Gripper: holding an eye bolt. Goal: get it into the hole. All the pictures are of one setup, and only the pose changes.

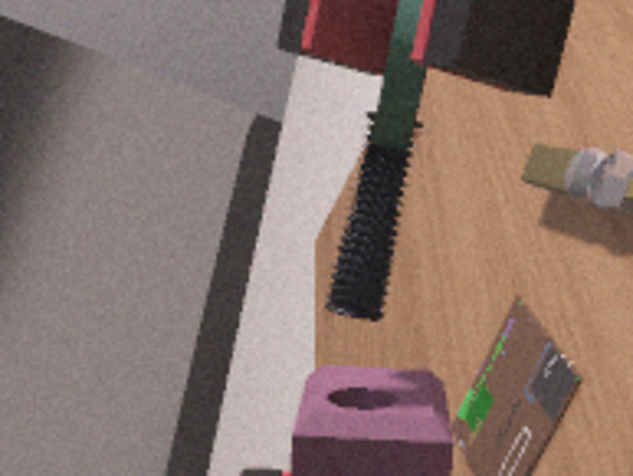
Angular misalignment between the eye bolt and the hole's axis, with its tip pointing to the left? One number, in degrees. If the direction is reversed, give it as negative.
+10

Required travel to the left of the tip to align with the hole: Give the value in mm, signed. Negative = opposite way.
-1.5

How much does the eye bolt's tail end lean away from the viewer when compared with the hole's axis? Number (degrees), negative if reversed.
+5

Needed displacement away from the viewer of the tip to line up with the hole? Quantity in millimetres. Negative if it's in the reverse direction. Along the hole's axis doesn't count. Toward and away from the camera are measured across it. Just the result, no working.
-1.2
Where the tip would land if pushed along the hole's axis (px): (349, 395)
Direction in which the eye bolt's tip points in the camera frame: [-0.21, 0.98, 0.05]

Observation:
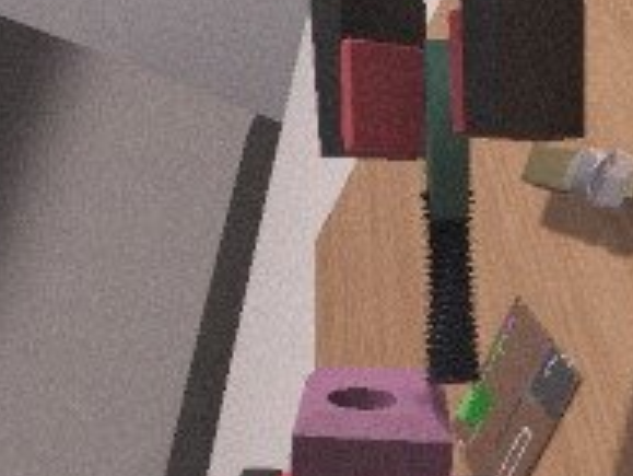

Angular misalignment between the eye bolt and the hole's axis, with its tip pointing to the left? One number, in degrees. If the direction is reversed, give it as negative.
-5

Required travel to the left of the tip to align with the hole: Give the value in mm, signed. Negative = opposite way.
+11.9

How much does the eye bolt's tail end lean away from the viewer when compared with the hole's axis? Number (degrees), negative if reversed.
+10

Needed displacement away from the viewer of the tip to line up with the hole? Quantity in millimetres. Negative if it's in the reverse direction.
-7.0
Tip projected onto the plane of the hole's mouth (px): (452, 387)
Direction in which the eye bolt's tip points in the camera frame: [0.03, 1.00, -0.05]

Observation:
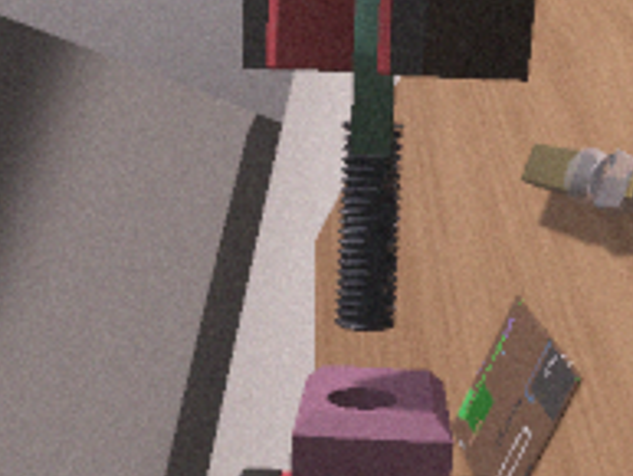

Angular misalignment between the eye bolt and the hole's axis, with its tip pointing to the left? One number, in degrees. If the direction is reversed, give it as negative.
0

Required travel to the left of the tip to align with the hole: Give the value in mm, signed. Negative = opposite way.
0.0

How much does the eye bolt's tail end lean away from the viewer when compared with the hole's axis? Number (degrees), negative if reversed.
0

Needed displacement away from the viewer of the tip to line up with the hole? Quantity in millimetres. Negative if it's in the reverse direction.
0.0
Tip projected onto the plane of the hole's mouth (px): (361, 398)
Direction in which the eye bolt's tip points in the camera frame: [-0.04, 0.99, 0.14]
